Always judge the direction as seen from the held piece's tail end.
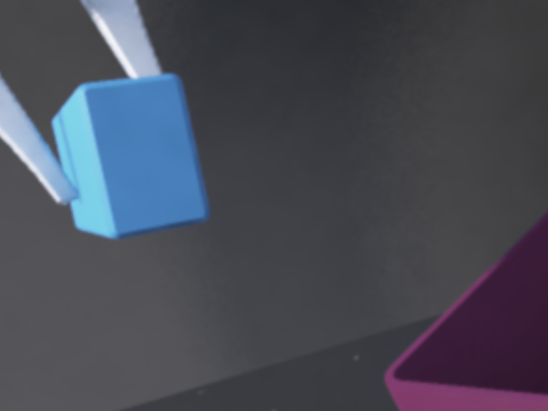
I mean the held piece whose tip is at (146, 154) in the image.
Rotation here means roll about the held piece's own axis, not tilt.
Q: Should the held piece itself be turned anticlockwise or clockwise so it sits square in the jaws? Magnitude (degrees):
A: clockwise, 17°
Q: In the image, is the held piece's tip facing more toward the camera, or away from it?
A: toward
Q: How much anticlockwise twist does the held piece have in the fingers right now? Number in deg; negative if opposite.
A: 17
